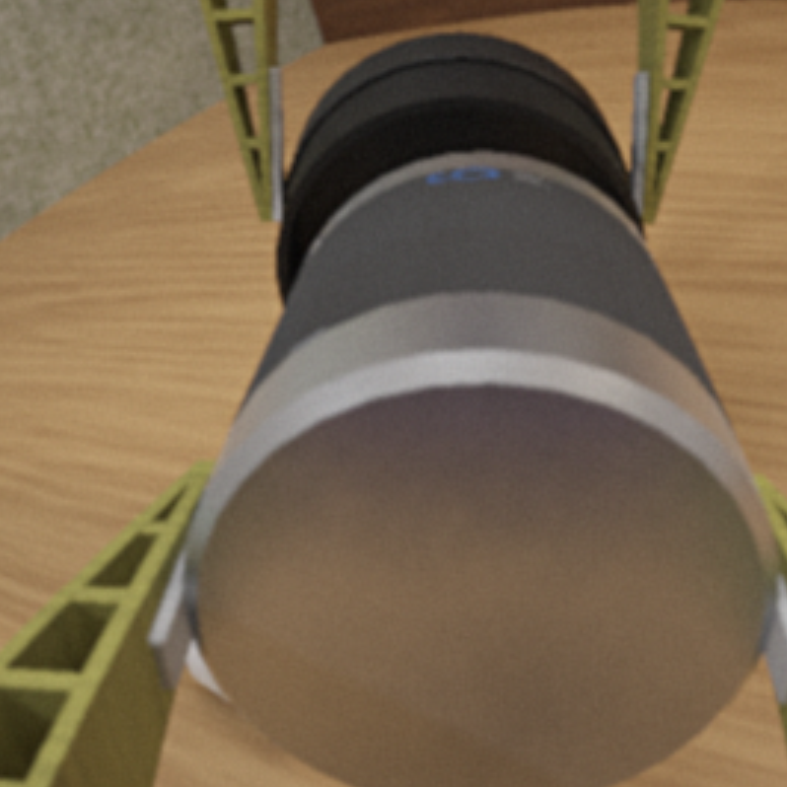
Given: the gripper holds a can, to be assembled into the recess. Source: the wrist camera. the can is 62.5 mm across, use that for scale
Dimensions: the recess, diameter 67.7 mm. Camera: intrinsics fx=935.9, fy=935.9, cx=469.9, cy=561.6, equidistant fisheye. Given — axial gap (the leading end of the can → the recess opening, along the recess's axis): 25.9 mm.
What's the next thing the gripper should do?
Swing the can's back end 2° right and 8° away from the camera, pivoting on its leading end. Shift the can 2.5 mm left and 3.1 mm away from the camera. Then guide it straight in.
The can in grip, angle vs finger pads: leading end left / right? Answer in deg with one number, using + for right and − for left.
0
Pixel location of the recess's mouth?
(462, 272)
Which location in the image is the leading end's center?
(480, 330)
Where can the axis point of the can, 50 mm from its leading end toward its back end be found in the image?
(481, 499)
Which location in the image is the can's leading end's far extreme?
(490, 474)
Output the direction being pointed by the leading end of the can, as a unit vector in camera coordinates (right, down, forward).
[0.01, -0.62, 0.78]
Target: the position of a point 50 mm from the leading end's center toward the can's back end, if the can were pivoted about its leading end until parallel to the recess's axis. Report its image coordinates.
(499, 543)
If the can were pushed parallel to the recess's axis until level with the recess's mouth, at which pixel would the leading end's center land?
(473, 257)
